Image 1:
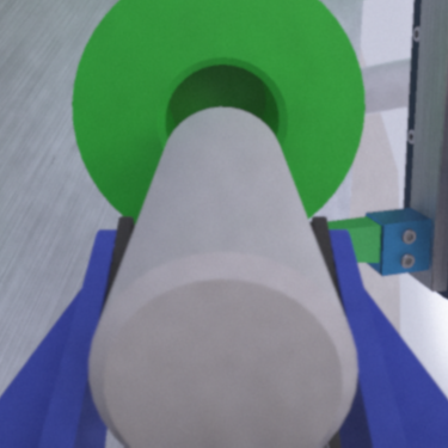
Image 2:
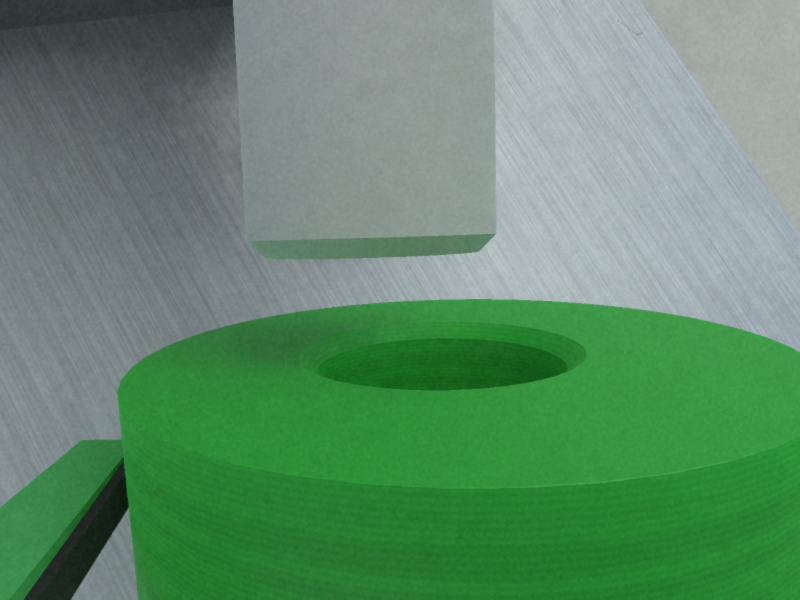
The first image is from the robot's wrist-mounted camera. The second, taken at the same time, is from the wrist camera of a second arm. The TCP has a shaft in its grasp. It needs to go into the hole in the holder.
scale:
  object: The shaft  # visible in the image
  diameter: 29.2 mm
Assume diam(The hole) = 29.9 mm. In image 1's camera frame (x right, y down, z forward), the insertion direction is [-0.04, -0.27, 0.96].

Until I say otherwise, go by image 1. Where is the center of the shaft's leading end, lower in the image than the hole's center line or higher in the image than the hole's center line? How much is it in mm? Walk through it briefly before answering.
Tip at (222, 164), hole at (222, 123)
Gap along the axis ≈ 11.6 mm
Pushed straight in, it lands at (220, 152)
Its miss has a component of 29.0 px down in the image
Scale that way ≈ 3.73 px/mm
Offset = 29.0 / 3.73 = 7.8 mm
=> lower, 7.8 mm
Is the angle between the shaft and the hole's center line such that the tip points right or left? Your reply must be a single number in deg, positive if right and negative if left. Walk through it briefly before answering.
Tip at (222, 164)
50 mm back along its center line: (222, 249)
If it were straight, that would be at (236, 249)
The difference has a component of 14.0 px left
At about 6.15 px/mm, that's 14.0 / 6.15 = 2.3 mm
Its rear end leans asin(2.3 / 50) = 3° that way, so its tip points right
=> 3
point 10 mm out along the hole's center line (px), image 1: (224, 132)
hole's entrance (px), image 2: (440, 348)
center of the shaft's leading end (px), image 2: (372, 253)
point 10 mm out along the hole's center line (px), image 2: (438, 265)
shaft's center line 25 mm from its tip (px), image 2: (365, 35)
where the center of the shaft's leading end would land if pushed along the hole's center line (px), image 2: (376, 348)
